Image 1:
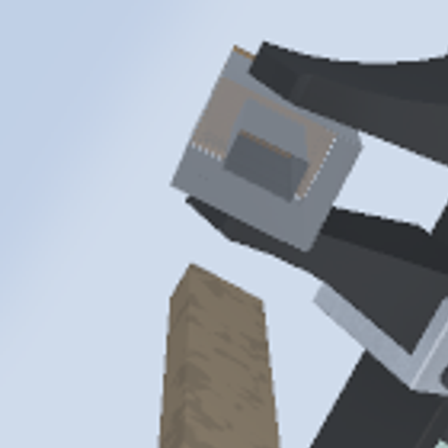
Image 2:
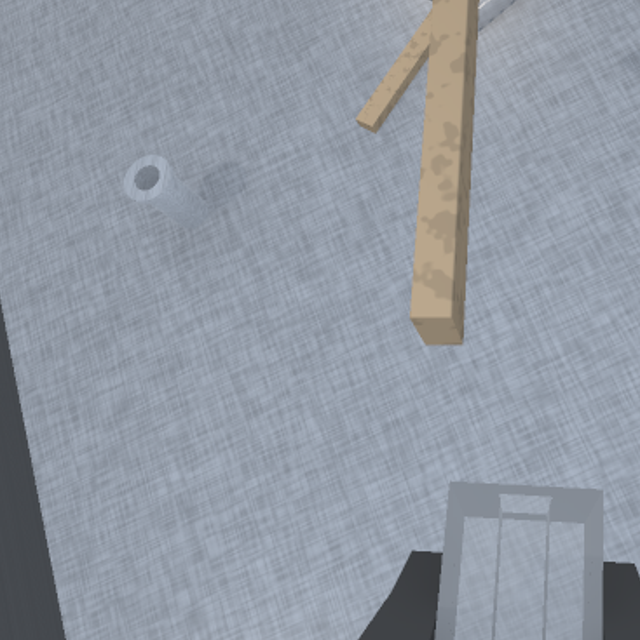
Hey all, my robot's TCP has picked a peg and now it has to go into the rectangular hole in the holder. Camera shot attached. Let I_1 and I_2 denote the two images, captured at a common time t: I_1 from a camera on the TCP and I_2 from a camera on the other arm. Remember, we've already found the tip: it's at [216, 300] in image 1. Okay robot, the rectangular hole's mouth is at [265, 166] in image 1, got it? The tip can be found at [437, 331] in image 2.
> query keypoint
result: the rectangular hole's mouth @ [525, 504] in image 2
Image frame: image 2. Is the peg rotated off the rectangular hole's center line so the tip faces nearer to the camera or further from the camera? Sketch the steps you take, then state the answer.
Tip at [437, 331]
50 mm back along its center line: [454, 45]
If it were straight, that would be at [467, 65]
The difference has a component of 20.3 px nearer to the camera
At about 5.08 px/mm, that's 20.3 / 5.08 = 4.0 mm
Its rear end leans asin(4.0 / 50) = 5° that way, so its tip points further from the camera
Answer: further
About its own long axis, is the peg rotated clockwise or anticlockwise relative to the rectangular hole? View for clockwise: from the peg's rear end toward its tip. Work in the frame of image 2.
clockwise
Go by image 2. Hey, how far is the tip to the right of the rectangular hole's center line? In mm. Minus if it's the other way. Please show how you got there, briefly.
Tip at [437, 331], rectangular hole at [525, 504]
Gap along the axis ≈ 23.6 mm
Pushed straight in, it lands at [419, 498]
Its miss has a component of 106.1 px to the left
Scale that way ≈ 7.91 px/mm
Offset = 106.1 / 7.91 = 13.4 mm
Answer: -13.4
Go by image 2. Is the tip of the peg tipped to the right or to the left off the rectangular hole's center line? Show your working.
Tip at [437, 331]
50 mm back along its center line: [454, 45]
If it were straight, that would be at [467, 65]
The difference has a component of 12.5 px to the left
At about 6.09 px/mm, that's 12.5 / 6.09 = 2.1 mm
Its rear end leans asin(2.1 / 50) = 2° that way, so its tip points to the right
Answer: right
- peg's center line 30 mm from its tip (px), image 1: [218, 408]
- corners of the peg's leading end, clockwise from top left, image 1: [191, 261], [264, 301], [241, 337], [169, 299]
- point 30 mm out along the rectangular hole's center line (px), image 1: [262, 217]
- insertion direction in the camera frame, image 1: [0.02, -0.32, 0.95]
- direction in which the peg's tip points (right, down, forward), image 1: [-0.04, -0.38, 0.92]
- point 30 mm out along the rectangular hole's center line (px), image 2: [535, 297]
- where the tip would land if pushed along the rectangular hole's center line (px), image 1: [225, 250]
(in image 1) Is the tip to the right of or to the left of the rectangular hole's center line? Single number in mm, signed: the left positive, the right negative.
5.8
